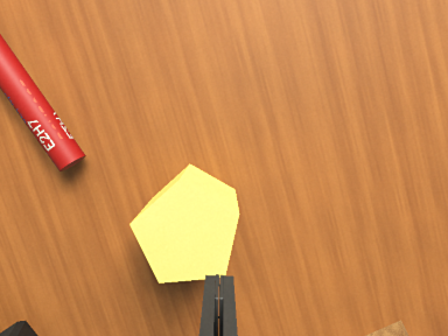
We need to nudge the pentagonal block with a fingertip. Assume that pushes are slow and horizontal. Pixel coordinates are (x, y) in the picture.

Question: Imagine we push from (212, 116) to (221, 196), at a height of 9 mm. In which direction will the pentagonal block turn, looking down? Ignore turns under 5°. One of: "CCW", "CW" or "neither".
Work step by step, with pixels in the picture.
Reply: In the picture, it goes mostly down.
The center of mass is at (191, 219). Projected to the push's height, it's at (193, 211).
The push's line passes right of the center of mass.
Pushing down, right of the center of mass, turns it clockwise.
Answer: CW
